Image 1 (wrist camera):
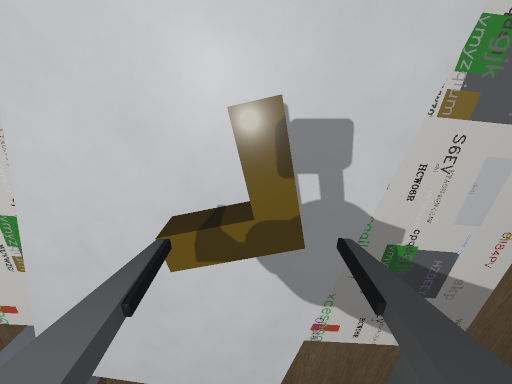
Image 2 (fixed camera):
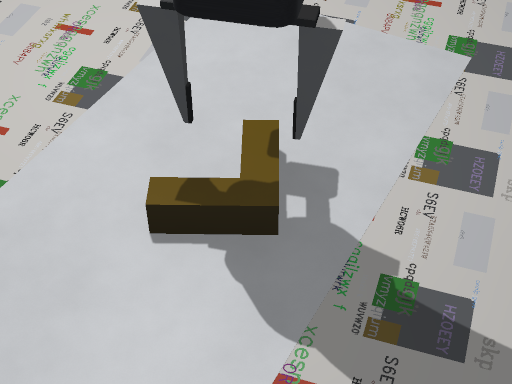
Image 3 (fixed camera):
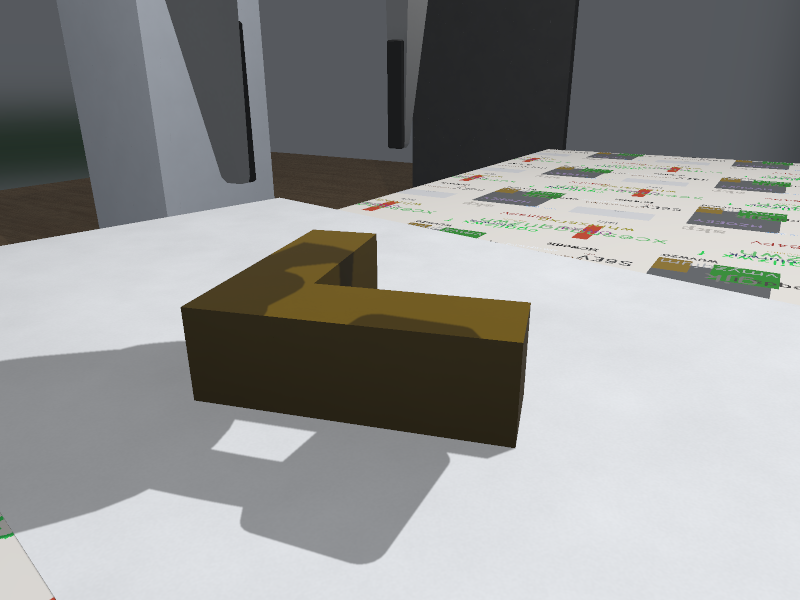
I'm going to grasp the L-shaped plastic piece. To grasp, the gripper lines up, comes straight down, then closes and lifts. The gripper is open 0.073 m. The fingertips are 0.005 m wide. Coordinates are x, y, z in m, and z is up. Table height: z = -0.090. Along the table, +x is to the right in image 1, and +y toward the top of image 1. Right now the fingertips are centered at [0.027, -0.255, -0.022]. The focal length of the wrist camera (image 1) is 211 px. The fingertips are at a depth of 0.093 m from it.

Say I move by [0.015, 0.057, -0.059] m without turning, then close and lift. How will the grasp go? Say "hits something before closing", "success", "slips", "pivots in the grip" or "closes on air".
success

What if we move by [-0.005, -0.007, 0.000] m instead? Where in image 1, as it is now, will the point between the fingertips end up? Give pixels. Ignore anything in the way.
[244, 254]

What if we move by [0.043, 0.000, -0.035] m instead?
[325, 207]
